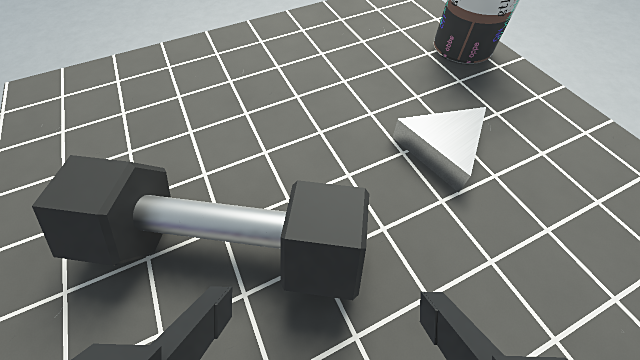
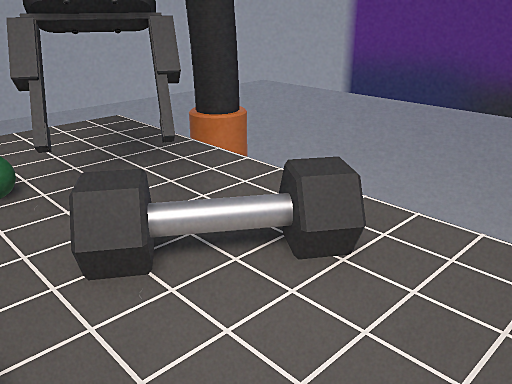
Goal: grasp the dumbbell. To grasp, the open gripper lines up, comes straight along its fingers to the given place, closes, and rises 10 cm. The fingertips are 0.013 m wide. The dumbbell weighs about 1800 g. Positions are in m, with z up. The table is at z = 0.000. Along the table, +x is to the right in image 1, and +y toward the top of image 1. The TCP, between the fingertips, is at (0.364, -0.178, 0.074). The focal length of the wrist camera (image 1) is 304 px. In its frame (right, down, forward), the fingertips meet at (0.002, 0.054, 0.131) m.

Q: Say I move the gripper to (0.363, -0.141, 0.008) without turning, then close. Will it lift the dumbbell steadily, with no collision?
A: No
